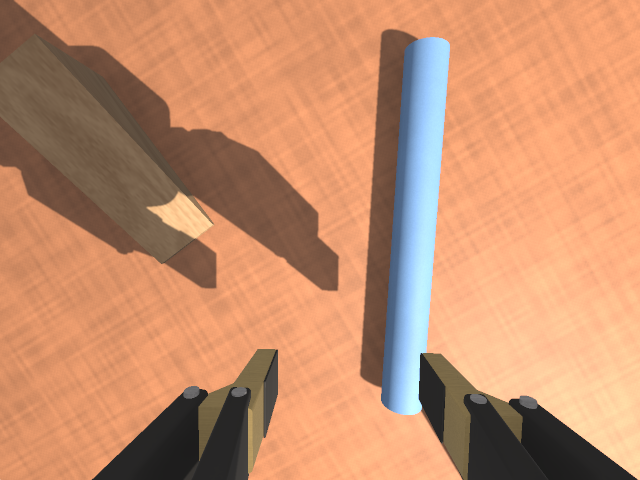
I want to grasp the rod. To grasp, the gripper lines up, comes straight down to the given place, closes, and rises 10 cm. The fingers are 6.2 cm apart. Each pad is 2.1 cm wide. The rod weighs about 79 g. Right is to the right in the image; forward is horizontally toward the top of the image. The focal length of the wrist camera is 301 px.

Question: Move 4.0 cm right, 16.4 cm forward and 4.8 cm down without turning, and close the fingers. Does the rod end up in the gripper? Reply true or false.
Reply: true
